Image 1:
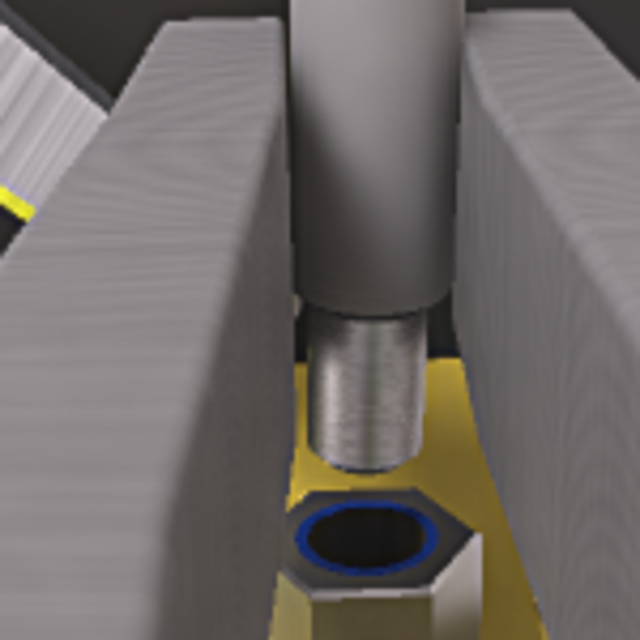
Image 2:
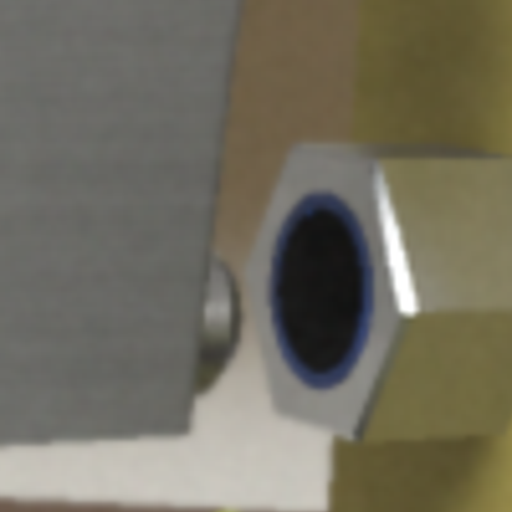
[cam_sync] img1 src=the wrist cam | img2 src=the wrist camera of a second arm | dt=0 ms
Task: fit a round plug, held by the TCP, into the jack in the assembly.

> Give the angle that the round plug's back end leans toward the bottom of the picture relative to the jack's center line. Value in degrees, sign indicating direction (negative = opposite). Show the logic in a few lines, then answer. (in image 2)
Leading end at [215, 316]
10 mm back along its center line: [36, 320]
If it were straight, that would be at [39, 322]
The difference has a component of 1.5 px toward the top of the picture
At about 20.05 px/mm, that's 1.5 / 20.05 = 0.1 mm
Its back end leans asin(0.1 / 10) = 1° that way, so its leading end points toward the bottom of the picture
Final answer: -1
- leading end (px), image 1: [363, 455]
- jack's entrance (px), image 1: [366, 537]
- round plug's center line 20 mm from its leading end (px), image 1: [372, 200]
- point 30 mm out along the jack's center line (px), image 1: [361, 156]
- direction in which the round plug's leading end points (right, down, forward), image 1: [-0.01, 0.94, 0.33]
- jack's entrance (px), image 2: [320, 290]
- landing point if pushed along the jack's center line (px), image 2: [320, 313]
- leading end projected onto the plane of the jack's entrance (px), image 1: [364, 528]
